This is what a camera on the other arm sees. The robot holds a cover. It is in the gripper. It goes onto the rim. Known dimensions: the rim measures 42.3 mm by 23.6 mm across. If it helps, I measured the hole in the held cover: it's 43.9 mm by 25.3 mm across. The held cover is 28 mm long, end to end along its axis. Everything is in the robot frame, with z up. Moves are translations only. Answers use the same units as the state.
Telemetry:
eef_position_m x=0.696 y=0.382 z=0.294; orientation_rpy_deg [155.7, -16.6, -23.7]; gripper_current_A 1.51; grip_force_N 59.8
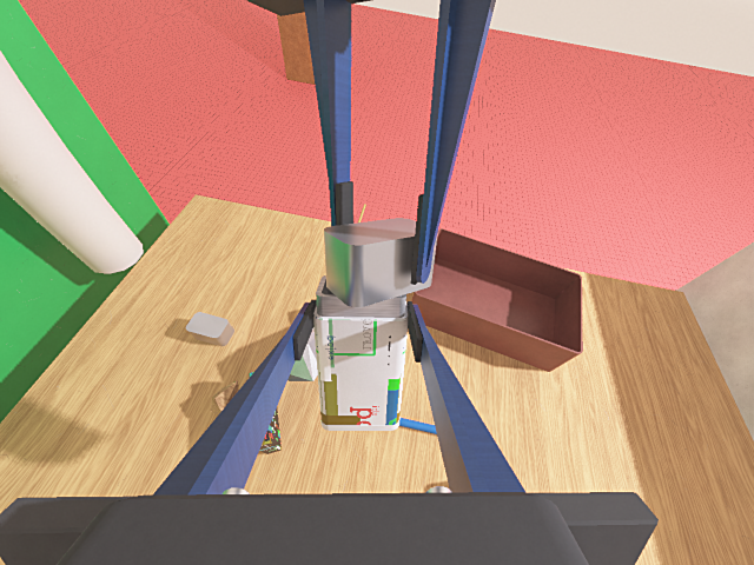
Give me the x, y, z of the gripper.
x=0.696 y=0.382 z=0.294
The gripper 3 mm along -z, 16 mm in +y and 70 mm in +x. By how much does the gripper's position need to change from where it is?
x=0.070 y=0.016 z=-0.003
